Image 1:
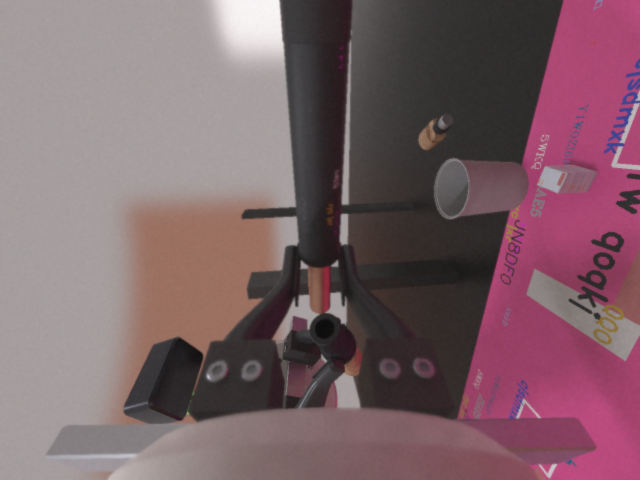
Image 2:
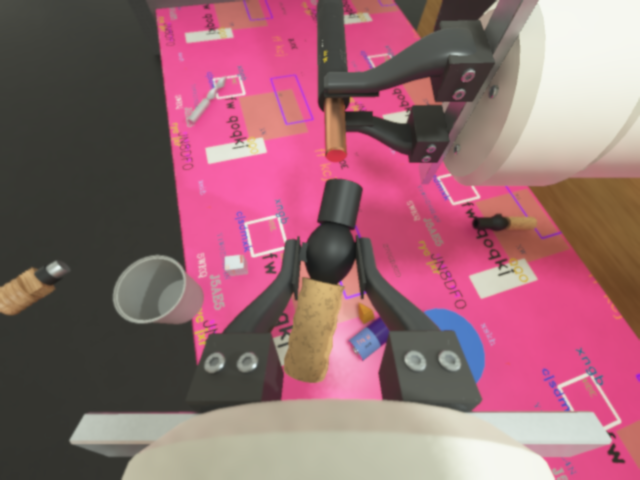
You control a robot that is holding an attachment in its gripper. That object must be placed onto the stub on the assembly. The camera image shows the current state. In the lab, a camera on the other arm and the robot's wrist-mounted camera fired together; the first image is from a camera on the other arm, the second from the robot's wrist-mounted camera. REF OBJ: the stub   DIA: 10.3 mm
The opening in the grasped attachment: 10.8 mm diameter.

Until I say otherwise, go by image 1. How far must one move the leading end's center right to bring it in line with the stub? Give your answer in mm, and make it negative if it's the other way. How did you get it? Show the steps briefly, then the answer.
Leading end at x=324, y=328, stub at x=320, y=306
Gap along the axis ≈ 14.7 mm
Pushed straight on, it lands at x=324, y=311
Its miss has a component of 4.6 px right
Scale that way ≈ 2.01 px/mm
Offset = 4.6 / 2.01 = 2.3 mm
Final answer: -2.3

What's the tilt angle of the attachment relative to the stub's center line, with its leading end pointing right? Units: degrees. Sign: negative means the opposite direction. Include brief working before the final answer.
Leading end at x=324, y=328
50 mm back along its center line: x=344, y=352
If it were straight, that would be at x=324, y=372
The difference has a component of 20.5 px right
At about 1.52 px/mm, that's 20.5 / 1.52 = 13.5 mm
Its back end leans asin(13.5 / 50) = 16° that way, so its leading end points left
Final answer: -16

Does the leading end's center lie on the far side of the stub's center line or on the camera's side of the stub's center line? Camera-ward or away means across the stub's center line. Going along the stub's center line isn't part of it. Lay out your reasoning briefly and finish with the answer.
Image 1: leading end at x=324, y=328, stub at x=320, y=306
Image 2: leading end at x=344, y=185, stub at x=336, y=156
Let g be the gap along the axis, d the offset away from image 1's camera, and s the offset to the right in image 1
s ≈ 2.3 mm
In image 1 it looks 11.4 mm out along the axis: 0.61 g - 0.79 d + 0.01 s = 11.4
In image 2 it looks 3.1 mm across the axis (right is positive): -1.0 d - 0.04 s = 3.1
Solving: g = 14.5 mm, d = -3.2 mm
Final answer: Camera's side

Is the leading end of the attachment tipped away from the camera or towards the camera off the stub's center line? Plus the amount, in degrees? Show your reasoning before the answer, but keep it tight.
Leading end at x=324, y=328
50 mm back along its center line: x=344, y=352
If it were straight, that would be at x=324, y=372
The difference has a component of 17.7 px away from the camera
At about 1.5 px/mm, that's 17.7 / 1.5 = 11.8 mm
Its back end leans asin(11.8 / 50) = 14° that way, so its leading end points towards the camera
Final answer: 14° towards
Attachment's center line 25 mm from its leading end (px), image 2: x=332, y=239
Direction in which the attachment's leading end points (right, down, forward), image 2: [0.21, -0.97, 0.10]
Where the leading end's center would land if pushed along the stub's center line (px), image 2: x=342, y=159

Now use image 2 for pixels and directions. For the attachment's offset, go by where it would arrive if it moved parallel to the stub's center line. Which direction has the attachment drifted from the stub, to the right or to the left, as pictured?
It has drifted to the right.

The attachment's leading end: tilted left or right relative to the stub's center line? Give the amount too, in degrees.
14° right

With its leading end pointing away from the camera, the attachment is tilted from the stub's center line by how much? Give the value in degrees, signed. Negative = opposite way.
-15

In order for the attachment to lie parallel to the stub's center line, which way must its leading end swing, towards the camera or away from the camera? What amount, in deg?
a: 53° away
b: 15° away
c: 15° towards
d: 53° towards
b
